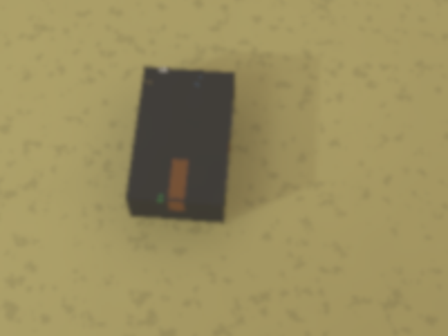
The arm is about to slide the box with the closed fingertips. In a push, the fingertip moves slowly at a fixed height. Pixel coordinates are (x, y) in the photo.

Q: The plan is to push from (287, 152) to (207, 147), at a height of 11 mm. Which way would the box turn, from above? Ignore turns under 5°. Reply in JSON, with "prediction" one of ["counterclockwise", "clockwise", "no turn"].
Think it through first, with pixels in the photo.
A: In the photo, it goes mostly left.
The center of mass is at (183, 143).
The push's line passes through the center of mass.
Pushing left, through the center of mass, slides it with almost no turn.
Answer: {"prediction": "no turn"}
